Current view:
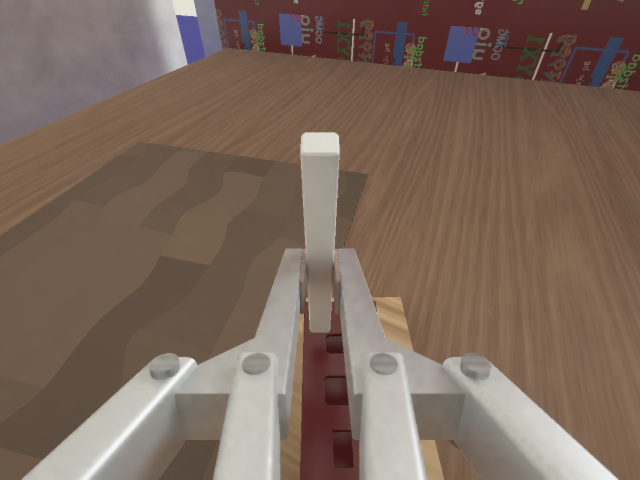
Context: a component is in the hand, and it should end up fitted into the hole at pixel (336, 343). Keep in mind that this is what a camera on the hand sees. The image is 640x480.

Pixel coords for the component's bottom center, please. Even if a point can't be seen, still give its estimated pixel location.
[320, 323]
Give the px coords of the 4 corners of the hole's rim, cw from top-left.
[325, 333], [346, 333], [348, 352], [326, 353]
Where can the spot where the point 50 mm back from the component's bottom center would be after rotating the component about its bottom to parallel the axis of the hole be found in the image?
[320, 229]
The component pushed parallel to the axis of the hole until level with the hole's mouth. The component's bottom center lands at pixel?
[319, 339]
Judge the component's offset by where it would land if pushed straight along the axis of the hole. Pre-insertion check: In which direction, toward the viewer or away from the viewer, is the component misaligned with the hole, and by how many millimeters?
Away from the viewer, 1.5 mm
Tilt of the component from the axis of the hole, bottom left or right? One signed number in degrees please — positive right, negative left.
0
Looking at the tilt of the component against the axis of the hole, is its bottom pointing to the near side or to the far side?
far side
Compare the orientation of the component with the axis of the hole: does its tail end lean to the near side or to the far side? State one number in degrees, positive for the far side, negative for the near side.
-8
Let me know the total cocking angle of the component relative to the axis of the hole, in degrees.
8°
